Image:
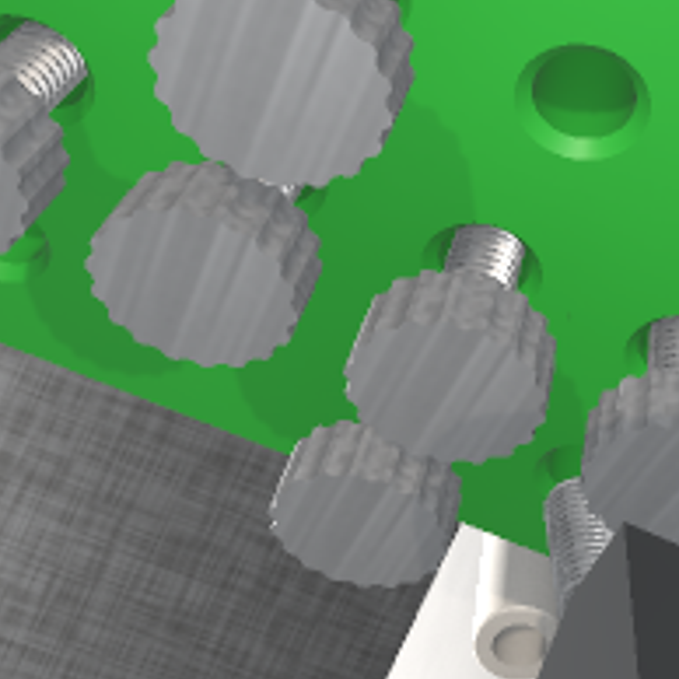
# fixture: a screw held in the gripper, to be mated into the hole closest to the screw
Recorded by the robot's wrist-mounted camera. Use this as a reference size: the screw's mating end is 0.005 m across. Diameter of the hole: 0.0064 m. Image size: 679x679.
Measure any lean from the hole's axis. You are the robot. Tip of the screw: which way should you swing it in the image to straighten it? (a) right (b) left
a
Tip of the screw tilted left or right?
Left
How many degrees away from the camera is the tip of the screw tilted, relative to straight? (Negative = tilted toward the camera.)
20.8°
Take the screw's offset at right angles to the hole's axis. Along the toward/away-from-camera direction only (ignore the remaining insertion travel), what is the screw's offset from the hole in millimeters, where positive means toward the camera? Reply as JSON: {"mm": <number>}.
{"mm": 0.9}
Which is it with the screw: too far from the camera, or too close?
Too close to the camera, 0.9 mm.
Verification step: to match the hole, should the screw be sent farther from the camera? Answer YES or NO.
YES
